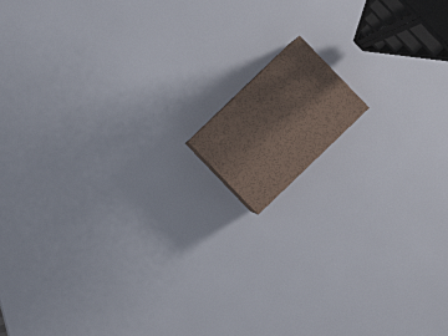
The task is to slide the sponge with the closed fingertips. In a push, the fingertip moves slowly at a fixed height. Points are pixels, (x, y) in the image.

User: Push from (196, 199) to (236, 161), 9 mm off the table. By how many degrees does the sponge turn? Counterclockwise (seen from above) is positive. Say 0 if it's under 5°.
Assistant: 0
